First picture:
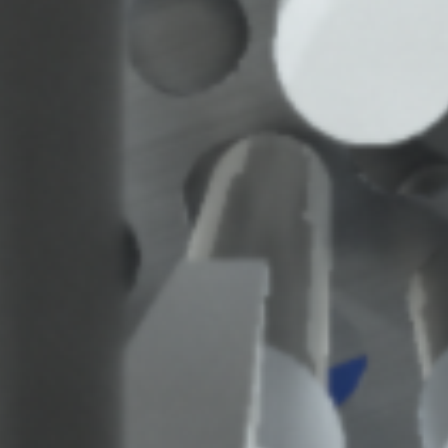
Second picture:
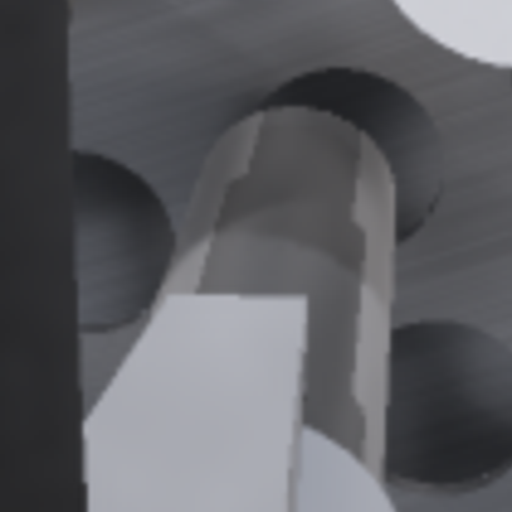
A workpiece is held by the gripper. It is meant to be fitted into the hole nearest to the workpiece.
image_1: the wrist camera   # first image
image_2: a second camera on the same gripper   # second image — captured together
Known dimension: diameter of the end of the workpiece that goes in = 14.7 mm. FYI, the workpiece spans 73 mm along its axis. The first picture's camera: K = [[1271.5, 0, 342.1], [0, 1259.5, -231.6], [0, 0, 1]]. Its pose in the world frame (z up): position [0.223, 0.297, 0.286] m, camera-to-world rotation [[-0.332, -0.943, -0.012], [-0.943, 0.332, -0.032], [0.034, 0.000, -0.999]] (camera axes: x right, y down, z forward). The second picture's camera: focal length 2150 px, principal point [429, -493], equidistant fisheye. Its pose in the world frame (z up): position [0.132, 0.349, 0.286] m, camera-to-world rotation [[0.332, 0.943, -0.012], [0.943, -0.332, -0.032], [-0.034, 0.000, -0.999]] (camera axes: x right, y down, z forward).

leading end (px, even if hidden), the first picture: [270, 191]
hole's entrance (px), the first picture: [245, 199]
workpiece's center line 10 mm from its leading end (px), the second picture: [288, 239]
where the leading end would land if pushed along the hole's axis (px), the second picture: [300, 185]
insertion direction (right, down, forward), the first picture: [-0.03, 0.00, 1.00]
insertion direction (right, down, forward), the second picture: [0.03, 0.00, 1.00]
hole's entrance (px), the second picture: [342, 164]
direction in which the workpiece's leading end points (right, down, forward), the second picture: [0.00, 0.00, 1.00]
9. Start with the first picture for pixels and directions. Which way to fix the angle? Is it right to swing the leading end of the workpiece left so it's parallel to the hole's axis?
yes
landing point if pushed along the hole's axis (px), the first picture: [271, 184]
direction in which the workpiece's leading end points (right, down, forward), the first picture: [0.00, 0.00, 1.00]
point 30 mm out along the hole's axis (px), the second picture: [306, 307]
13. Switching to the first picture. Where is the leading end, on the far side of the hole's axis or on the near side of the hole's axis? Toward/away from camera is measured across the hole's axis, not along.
near side
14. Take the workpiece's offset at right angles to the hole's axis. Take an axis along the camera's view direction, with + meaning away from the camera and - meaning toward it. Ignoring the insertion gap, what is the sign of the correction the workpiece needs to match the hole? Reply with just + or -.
+
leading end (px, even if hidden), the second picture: [297, 195]
